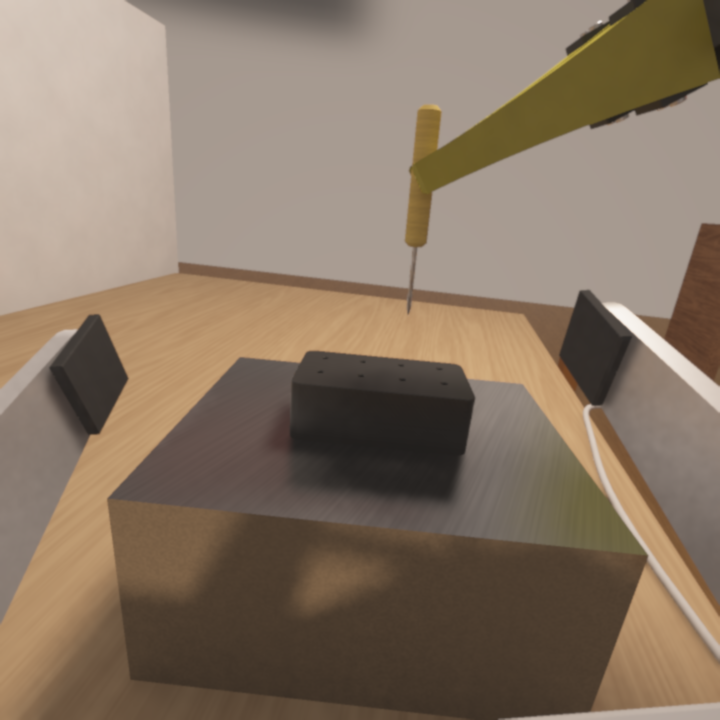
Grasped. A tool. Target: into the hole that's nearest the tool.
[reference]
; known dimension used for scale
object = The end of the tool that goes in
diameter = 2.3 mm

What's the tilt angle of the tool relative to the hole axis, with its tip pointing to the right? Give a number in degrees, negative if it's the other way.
1
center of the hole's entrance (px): [401, 365]
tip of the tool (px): [407, 315]
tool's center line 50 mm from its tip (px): [419, 206]
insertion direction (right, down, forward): [-0.08, 0.94, 0.34]
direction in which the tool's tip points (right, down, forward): [-0.07, 0.94, 0.34]
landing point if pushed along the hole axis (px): [402, 364]
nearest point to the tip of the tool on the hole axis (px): [407, 315]
